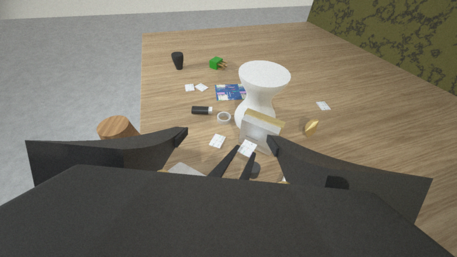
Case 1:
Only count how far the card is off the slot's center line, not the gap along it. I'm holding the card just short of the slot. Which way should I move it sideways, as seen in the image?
Left.
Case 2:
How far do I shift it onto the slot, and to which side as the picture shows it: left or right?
3 mm to the left
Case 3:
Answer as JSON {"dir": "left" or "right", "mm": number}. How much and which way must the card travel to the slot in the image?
{"dir": "left", "mm": 3}
